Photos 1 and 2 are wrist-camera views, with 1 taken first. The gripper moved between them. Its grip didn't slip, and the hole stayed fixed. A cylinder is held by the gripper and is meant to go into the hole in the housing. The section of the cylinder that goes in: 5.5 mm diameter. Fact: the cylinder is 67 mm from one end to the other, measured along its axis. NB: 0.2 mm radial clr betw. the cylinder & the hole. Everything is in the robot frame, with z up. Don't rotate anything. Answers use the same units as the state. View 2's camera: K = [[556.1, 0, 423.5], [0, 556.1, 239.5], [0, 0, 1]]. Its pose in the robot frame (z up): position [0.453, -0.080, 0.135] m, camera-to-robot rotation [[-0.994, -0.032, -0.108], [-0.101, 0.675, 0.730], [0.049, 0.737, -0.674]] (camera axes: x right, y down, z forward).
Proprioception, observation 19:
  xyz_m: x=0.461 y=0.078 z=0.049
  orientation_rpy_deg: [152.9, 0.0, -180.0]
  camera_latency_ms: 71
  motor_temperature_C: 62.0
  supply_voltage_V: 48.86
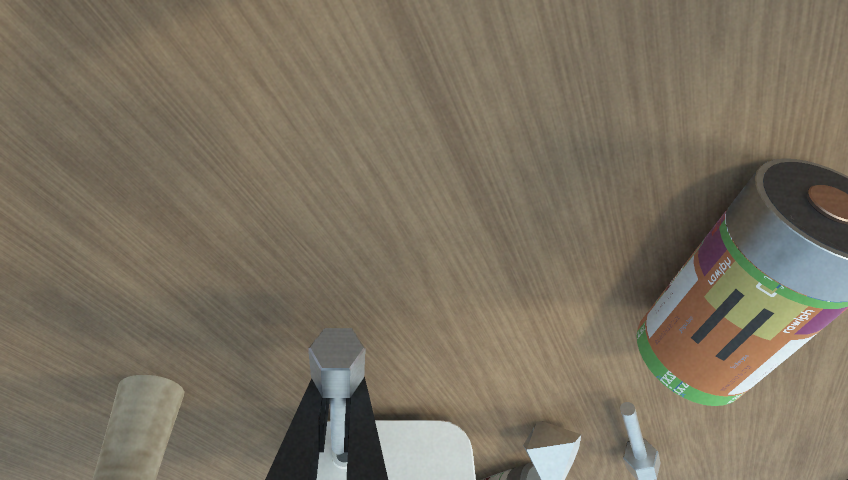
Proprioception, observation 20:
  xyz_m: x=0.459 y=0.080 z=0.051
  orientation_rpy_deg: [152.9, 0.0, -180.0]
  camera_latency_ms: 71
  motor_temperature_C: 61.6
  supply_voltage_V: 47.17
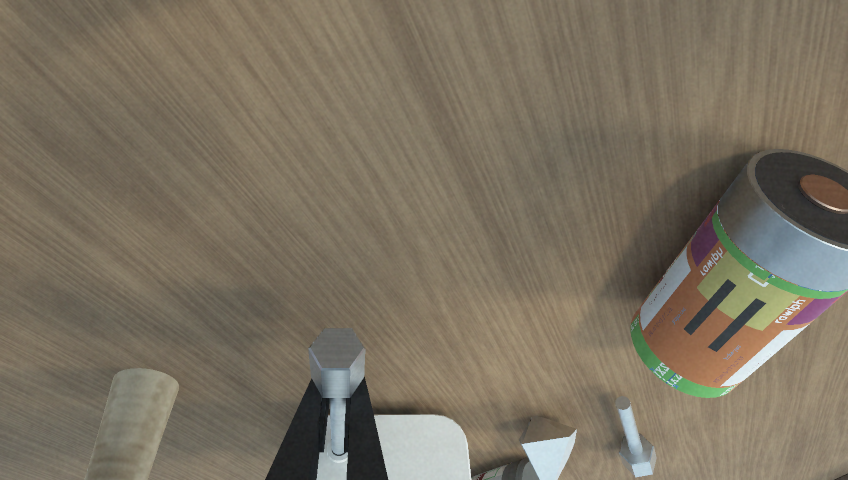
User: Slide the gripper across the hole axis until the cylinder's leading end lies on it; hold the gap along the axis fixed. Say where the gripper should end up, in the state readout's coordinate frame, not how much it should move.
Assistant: x=0.459 y=0.080 z=0.051

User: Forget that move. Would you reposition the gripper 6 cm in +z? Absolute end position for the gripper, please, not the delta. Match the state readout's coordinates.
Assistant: x=0.459 y=0.080 z=0.111
